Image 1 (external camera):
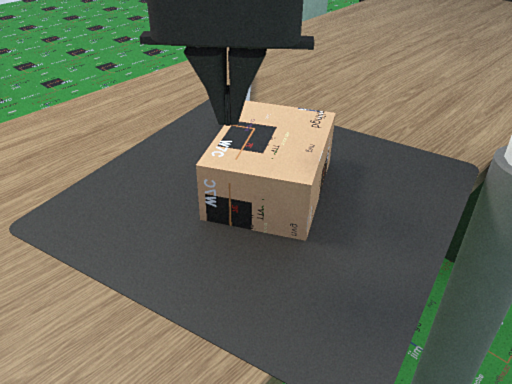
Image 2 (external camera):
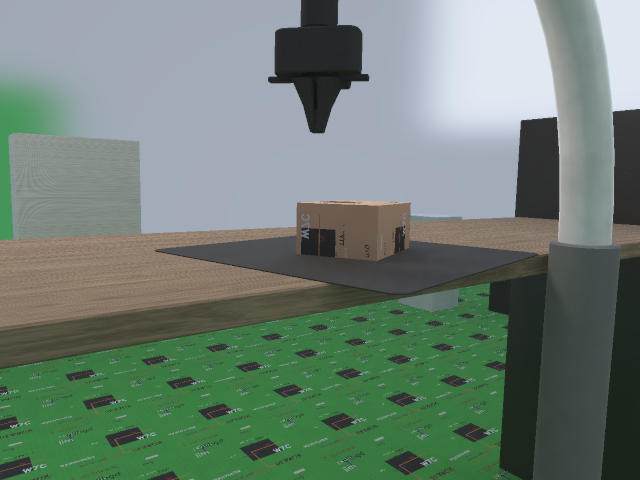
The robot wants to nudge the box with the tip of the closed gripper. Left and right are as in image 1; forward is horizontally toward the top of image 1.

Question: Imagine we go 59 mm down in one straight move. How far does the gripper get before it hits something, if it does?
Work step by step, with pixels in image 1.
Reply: Path of the gripper's tip: [229, 120] to [230, 183]
Height above the table: 156 mm to 97 mm
Nothing is in the way.
Answer: All the way
